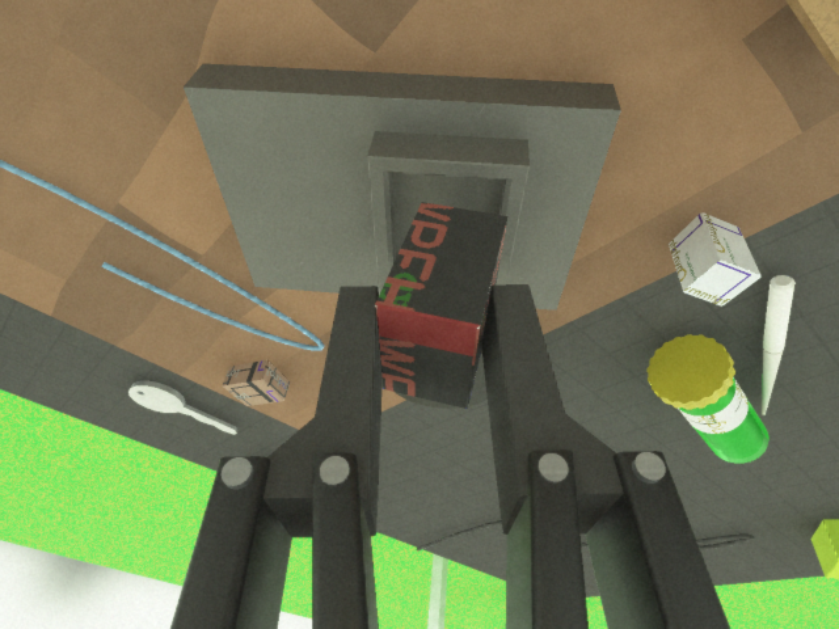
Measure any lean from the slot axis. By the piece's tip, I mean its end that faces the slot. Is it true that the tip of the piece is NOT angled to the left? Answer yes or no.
yes
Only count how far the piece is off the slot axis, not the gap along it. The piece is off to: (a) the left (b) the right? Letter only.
b
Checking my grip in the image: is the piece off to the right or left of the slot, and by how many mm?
Right, 4.7 mm
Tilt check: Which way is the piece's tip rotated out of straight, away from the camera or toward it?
The tip is rotated 2° away from the camera.
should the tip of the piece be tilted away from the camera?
no
